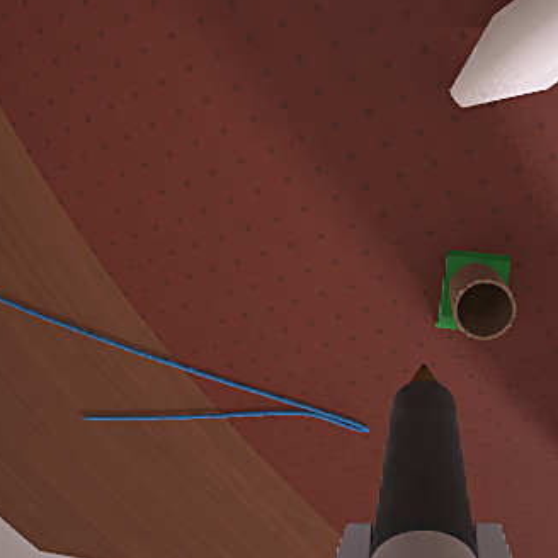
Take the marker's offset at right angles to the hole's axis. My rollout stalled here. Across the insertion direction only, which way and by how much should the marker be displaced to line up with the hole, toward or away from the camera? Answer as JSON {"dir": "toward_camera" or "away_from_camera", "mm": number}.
{"dir": "toward_camera", "mm": 15.6}

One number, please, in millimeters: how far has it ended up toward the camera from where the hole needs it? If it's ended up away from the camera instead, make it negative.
-15.6 mm

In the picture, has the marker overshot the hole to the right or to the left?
It has overshot to the left.

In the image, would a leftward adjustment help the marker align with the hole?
No
